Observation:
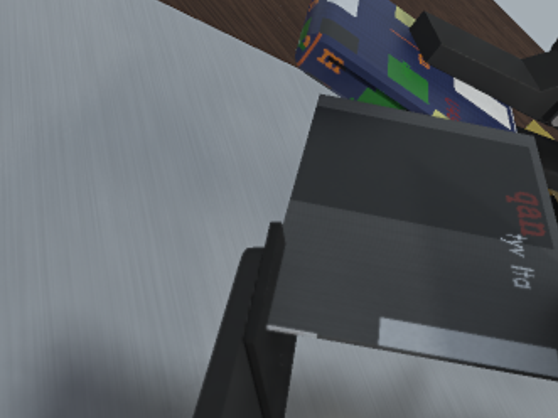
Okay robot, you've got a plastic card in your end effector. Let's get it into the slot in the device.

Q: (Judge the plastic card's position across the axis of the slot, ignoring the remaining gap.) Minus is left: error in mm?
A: 3 mm

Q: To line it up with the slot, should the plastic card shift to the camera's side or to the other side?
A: the other side

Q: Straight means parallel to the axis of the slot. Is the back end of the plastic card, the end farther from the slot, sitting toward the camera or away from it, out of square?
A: Toward the camera

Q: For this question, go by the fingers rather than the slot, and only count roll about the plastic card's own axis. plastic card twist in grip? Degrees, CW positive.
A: +15°

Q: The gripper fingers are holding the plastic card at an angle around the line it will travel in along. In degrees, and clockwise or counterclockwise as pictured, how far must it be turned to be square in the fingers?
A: 15 degrees, counterclockwise

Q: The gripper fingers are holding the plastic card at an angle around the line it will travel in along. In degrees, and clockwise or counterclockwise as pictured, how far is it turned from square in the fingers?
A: 15 degrees, clockwise

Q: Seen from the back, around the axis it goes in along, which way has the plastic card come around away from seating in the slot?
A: Counterclockwise
